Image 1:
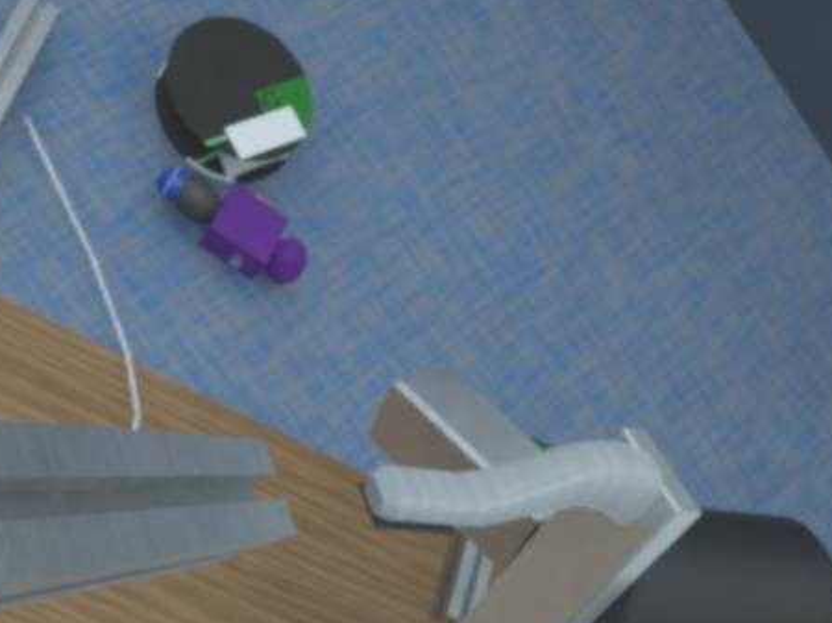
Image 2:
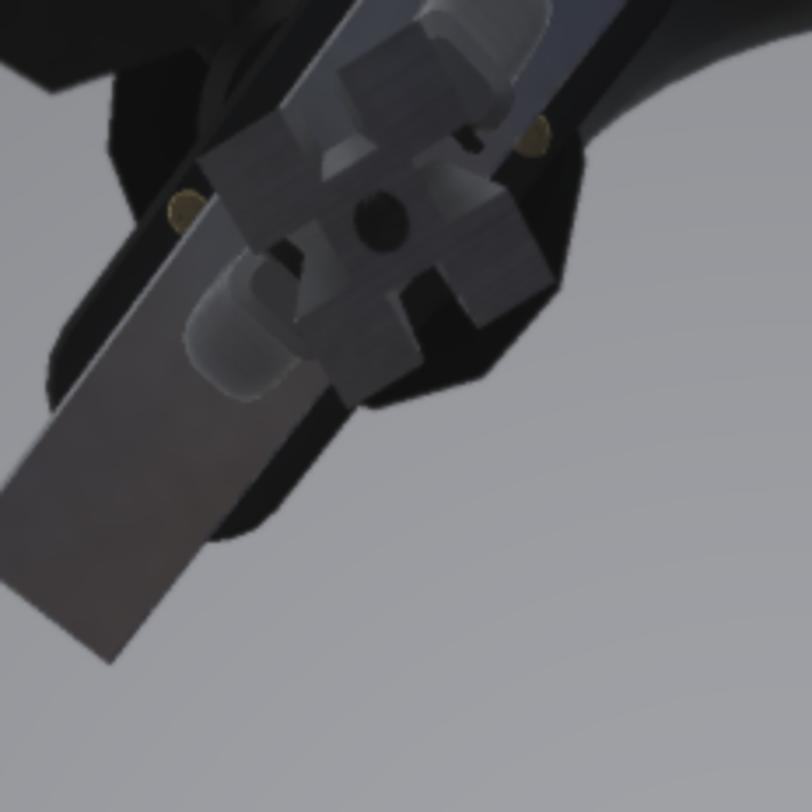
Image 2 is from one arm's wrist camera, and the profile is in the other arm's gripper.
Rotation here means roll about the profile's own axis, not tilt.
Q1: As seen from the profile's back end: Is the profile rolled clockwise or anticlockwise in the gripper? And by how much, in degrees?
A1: 18° anticlockwise

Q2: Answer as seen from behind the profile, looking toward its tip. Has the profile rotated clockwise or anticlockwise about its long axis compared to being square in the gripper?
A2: Anticlockwise

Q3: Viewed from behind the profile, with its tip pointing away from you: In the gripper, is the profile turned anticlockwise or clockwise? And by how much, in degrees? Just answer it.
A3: 18° anticlockwise

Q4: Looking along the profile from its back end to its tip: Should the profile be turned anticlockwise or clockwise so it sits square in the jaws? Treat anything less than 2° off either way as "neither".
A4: Clockwise
